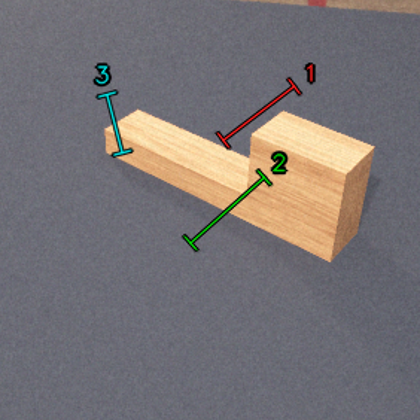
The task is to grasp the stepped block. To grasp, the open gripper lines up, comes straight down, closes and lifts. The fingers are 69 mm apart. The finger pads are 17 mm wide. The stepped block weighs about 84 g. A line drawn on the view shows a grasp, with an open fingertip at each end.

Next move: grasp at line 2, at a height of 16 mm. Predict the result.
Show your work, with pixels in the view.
Open fingertips: (190, 243) and (264, 177)
Way in: a finger hits the stepped block at (281, 120).
Answer: A finger hits the stepped block on the way in.
